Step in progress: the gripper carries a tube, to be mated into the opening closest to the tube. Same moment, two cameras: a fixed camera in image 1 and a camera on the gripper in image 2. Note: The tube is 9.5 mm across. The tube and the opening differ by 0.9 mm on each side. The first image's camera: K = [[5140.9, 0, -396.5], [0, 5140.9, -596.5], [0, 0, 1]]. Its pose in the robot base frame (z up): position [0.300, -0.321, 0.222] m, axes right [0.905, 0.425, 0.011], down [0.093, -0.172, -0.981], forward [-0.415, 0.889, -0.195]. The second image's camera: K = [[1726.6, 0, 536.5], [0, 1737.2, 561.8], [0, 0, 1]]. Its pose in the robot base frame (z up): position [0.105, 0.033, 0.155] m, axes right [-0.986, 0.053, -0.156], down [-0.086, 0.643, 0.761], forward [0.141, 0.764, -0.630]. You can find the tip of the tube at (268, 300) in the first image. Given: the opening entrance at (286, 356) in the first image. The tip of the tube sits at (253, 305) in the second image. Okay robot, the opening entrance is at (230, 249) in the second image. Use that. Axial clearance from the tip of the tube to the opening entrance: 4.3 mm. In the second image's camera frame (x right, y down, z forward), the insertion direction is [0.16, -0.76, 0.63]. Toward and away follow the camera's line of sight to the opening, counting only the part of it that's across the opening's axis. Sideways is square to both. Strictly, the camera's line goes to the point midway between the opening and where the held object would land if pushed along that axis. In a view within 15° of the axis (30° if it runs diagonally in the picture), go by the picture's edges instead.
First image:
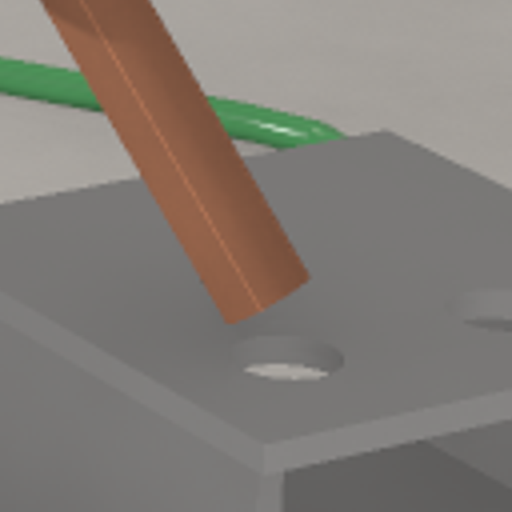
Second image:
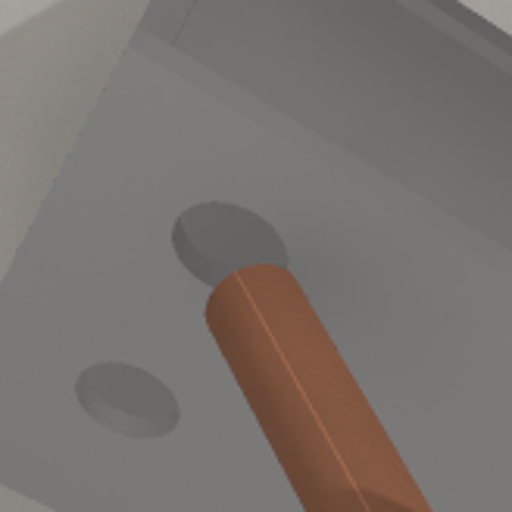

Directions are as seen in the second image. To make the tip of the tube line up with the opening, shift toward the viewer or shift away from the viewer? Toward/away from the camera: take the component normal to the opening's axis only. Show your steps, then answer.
The second image: leading end at (253, 305), opening at (230, 249)
The first image: leading end at (268, 300), opening at (286, 356)
Let g be the gap along the axis, d the offset away from the second image's camera, and s the offset to the right in the second image
s ≈ 3.9 mm
In the second image it looks 3.9 mm out along the axis: 0.7 g + 0.72 d - 0.01 s = 3.9
In the first image it looks 5.4 mm out along the axis: 0.93 g + 0.27 d + 0.25 s = 5.4
Solving: g = 4.4 mm, d = 1.2 mm
Answer: toward
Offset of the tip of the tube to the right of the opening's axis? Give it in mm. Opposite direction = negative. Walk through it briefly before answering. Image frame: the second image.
Leading end at (253, 305), opening at (230, 249)
Gap along the axis ≈ 4.3 mm
Pushed straight in, it lands at (264, 275)
Its miss has a component of 41.8 px to the right
Scale that way ≈ 10.66 px/mm
Offset = 41.8 / 10.66 = 3.9 mm
Answer: 3.9
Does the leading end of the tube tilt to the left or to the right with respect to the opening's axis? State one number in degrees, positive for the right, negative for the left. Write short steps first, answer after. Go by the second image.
Leading end at (253, 305)
20 mm back along its center line: (329, 442)
If it were straight, that would be at (193, 458)
The difference has a component of 119.3 px to the right
At about 11.52 px/mm, that's 119.3 / 11.52 = 10.4 mm
Its tail end leans asin(10.4 / 20) = 31° that way, so its leading end points to the left
Answer: -31
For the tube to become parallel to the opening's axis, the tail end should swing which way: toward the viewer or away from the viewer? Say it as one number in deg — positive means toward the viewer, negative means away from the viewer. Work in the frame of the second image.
-16
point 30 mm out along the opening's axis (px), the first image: (297, 63)
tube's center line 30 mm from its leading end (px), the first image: (114, 33)
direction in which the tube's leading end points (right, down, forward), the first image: [0.50, 0.86, -0.09]
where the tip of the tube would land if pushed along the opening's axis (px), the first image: (266, 342)
